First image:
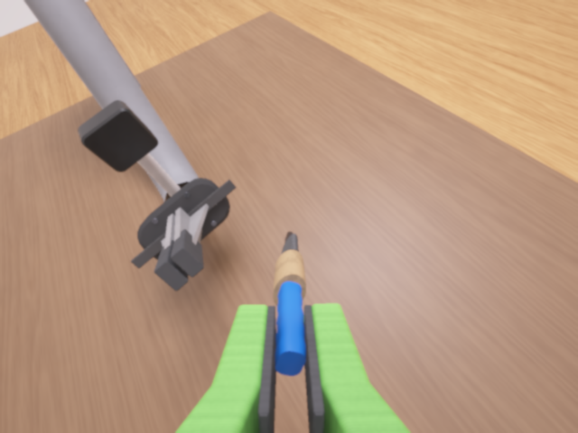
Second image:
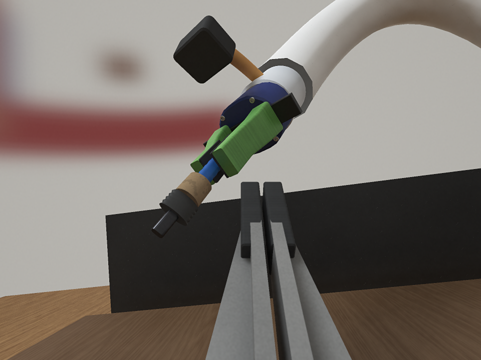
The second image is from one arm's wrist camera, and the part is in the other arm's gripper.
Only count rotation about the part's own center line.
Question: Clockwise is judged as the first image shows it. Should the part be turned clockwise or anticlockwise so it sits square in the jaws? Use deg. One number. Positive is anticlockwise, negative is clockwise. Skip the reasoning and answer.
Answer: 17
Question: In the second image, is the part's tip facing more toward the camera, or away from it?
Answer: Toward
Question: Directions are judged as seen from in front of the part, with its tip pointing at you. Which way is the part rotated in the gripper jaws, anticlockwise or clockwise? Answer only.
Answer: Anticlockwise
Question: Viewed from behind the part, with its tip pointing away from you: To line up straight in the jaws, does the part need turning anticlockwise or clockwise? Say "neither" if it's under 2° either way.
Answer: Anticlockwise
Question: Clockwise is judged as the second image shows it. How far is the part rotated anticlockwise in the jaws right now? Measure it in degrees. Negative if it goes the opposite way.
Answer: 17
